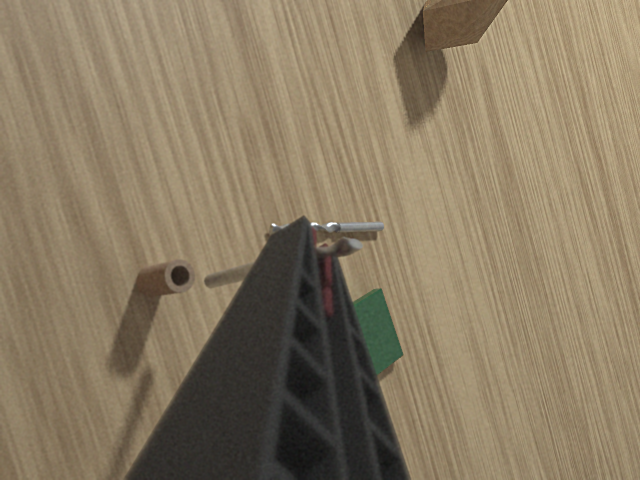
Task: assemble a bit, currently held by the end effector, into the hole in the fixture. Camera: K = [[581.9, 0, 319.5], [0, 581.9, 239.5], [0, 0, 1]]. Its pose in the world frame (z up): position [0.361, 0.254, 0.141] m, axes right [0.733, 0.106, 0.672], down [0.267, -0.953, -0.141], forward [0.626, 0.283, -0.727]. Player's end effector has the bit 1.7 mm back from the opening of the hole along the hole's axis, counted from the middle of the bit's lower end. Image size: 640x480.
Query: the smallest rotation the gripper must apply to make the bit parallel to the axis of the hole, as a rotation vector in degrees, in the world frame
[2, 1, 0]

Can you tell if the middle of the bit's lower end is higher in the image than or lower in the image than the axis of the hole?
Lower

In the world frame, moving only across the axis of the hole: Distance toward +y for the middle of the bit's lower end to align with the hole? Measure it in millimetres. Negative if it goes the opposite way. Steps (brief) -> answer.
Move toward the bottom of the picture ≈ -2.6 mm, along [0.37, -0.93, 0.00]
Move away from the viewer ≈ -6.8 mm, along [0.93, 0.37, 0.00]
y: -2.6 × -0.93 + -6.8 × 0.37 = -0.1 mm
Answer: -0.1

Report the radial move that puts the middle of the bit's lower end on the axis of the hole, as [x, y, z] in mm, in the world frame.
[-7.3, -0.1, 0.0]

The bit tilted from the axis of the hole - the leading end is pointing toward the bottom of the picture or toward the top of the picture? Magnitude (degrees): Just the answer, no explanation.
Down, 3°

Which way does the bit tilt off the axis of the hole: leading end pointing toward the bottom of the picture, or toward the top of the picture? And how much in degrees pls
Down, 3°

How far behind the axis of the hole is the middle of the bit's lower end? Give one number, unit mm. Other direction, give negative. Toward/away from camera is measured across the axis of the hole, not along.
6.8

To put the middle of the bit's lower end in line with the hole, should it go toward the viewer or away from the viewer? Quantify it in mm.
Toward, 6.8 mm

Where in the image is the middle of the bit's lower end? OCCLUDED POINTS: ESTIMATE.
x=209, y=281

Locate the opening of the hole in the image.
x=180, y=275

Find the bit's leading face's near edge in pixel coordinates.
x=203, y=282

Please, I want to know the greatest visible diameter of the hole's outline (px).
21 px

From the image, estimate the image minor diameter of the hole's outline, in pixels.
19 px

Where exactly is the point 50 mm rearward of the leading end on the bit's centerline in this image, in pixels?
x=350, y=245

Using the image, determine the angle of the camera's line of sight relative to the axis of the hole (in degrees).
29°

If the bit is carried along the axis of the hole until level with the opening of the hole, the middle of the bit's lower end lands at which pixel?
x=206, y=282

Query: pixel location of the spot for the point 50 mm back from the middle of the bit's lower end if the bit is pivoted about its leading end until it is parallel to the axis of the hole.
x=354, y=257
